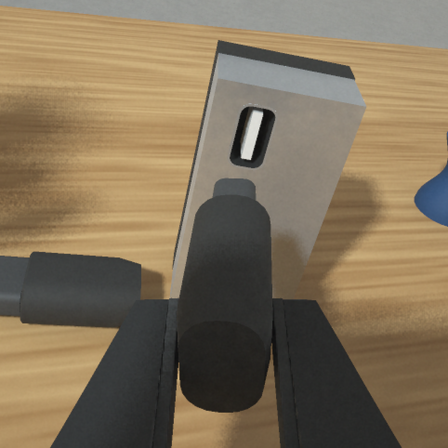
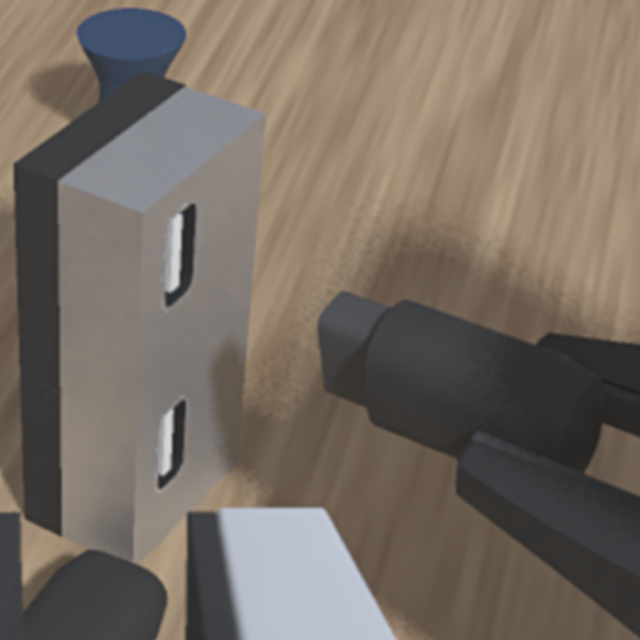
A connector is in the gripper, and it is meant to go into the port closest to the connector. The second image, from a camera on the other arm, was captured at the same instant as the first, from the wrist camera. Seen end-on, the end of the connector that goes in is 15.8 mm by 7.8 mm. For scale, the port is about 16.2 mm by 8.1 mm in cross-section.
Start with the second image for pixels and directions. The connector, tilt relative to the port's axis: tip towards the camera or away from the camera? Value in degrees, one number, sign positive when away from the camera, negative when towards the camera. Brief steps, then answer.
If it were straight, the connector would be seen about 70° from end-on
It's seen about 64° from end-on
Its tail end leans 70 - 64 = 6° towards the camera, so its tip points away from the camera
=> 6

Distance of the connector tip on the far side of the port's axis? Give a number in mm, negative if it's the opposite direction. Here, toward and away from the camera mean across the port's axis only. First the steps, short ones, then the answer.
The second image: tip at (334, 341), port at (180, 255)
The first image: tip at (234, 214), port at (252, 138)
Let g be the gap along the axis, d the offset away from the second image's camera, and s the offset downward in the second image
s ≈ 3.5 mm
In the second image it looks 24.8 mm out along the axis: 0.9 g + 0.43 d = 24.8
In the first image it looks -4.4 mm across the axis (right is positive): 0.56 d - 0.83 s = -4.4
Solving: g = 28.8 mm, d = -2.7 mm
=> -2.7

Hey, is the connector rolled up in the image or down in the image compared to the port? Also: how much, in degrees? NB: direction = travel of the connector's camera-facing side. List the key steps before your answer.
Across its tip, its midline runs from (319, 359) to (349, 324)
Matched to the port, that would run from (319, 354) to (349, 329)
So it's rolled about 12° down in the image
=> Down, 12°

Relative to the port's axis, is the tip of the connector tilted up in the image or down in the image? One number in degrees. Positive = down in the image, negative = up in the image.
1
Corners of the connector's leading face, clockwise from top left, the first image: (213, 177), (256, 178), (253, 248), (214, 247)
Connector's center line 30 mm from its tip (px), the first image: (225, 325)
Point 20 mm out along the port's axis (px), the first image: (255, 187)
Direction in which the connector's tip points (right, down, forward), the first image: [0.06, -0.47, 0.88]
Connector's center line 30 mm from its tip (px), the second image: (526, 414)
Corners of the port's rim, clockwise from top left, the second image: (167, 222), (197, 197), (192, 287), (163, 312)
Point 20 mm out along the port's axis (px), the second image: (296, 300)
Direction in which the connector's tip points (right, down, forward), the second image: [-0.77, -0.37, 0.52]
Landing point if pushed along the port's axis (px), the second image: (164, 274)
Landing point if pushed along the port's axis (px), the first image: (233, 138)

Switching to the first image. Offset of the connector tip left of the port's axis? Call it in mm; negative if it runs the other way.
4.4
